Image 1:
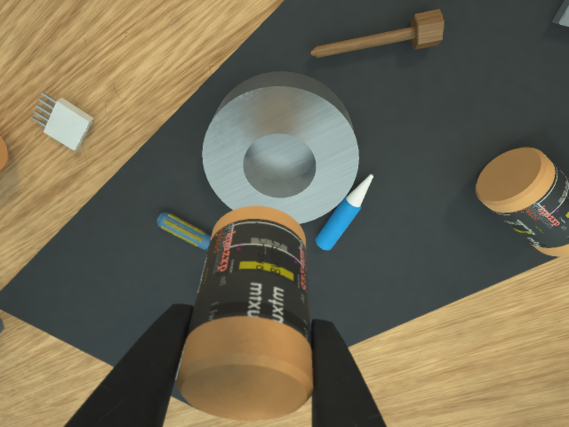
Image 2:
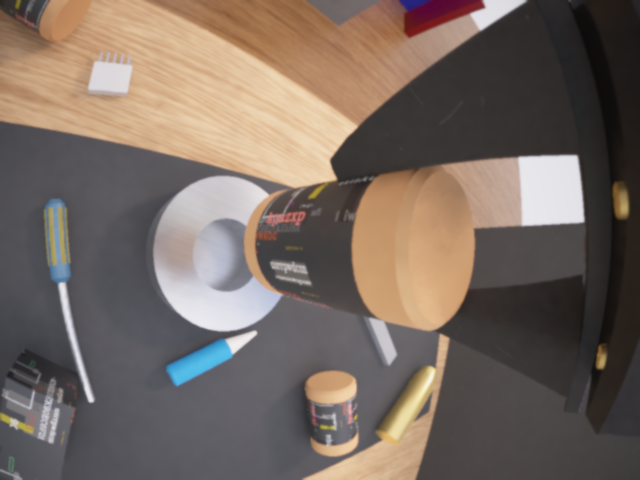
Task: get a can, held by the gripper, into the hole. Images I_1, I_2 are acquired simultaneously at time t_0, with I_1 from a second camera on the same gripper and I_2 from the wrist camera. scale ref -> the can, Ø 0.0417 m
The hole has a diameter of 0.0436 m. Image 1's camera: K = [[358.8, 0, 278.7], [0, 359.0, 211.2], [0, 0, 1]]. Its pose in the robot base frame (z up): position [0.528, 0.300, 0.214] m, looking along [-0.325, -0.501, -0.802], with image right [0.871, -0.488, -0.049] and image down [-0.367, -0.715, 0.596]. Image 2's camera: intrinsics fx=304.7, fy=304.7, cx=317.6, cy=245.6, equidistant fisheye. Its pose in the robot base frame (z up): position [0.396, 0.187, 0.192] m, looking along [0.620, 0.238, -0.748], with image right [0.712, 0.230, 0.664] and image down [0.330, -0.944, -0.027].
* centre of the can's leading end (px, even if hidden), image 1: [259, 239]
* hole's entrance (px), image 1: [279, 167]
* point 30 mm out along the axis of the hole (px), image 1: [276, 195]
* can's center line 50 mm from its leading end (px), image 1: [249, 341]
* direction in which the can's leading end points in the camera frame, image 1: [0.02, -0.63, 0.77]
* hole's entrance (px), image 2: [227, 255]
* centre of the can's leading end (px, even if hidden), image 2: [288, 242]
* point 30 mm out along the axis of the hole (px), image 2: [252, 255]
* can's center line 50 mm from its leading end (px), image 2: [391, 245]
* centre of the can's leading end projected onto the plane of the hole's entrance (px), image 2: [222, 246]
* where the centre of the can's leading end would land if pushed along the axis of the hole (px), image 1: [269, 166]
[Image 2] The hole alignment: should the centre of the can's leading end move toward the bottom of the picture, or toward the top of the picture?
down
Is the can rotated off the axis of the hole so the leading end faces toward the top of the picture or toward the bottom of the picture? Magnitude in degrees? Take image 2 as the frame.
up, 3°
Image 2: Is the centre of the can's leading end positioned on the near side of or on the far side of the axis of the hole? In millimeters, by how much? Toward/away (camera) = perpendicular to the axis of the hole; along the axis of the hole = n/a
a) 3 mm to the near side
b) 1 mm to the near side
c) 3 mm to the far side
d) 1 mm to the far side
a
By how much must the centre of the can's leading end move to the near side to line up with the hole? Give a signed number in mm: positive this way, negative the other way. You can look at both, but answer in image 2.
-3
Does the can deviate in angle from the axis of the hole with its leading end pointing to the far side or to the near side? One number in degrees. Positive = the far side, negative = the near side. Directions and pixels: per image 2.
1
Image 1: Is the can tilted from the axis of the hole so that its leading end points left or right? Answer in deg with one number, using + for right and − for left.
-2
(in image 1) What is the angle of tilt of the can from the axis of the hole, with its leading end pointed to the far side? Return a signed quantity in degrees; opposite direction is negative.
-3
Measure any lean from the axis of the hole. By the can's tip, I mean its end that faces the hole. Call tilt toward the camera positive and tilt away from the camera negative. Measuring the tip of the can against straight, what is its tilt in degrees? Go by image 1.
+3°
